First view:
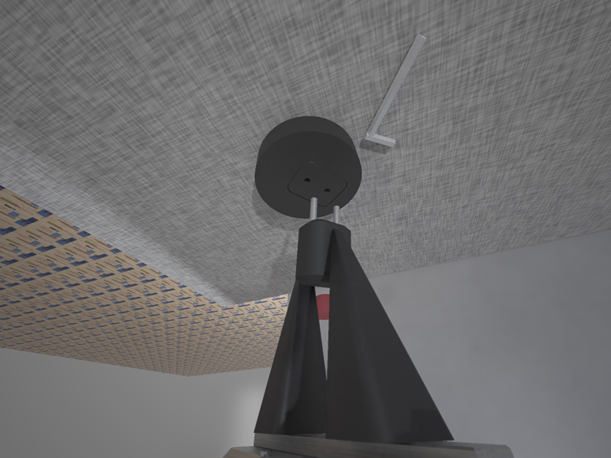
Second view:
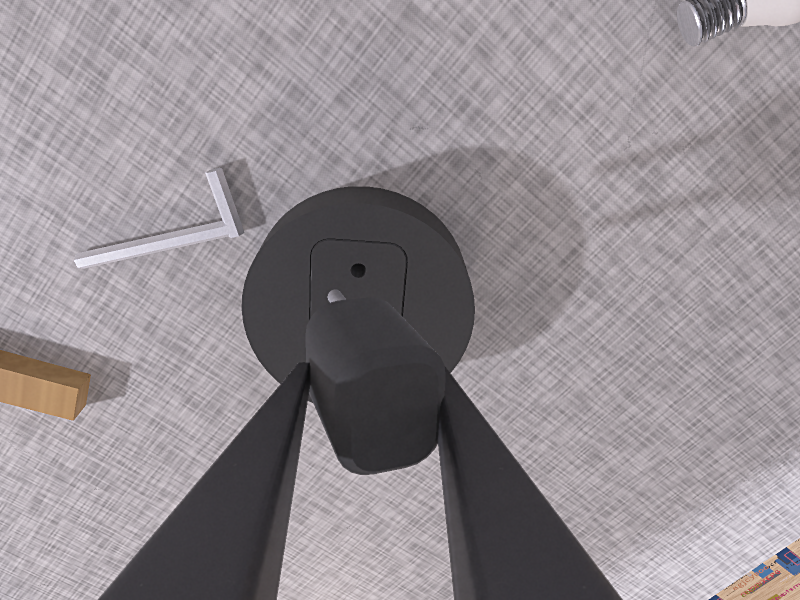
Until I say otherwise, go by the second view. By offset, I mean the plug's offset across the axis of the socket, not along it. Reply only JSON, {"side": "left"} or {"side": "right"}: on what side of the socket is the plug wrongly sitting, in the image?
{"side": "left"}

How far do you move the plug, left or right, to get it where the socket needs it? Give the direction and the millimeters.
5.8 mm right

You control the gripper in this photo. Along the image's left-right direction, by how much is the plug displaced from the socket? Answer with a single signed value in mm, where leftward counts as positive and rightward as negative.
+5.8 mm

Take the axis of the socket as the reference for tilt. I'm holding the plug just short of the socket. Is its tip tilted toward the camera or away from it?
Away from the camera.

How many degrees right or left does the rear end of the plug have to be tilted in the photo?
17.8° left.

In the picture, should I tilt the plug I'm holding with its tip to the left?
No

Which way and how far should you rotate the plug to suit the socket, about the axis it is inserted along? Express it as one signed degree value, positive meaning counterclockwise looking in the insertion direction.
-2.1°

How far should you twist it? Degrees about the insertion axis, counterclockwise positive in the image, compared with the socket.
-2.1
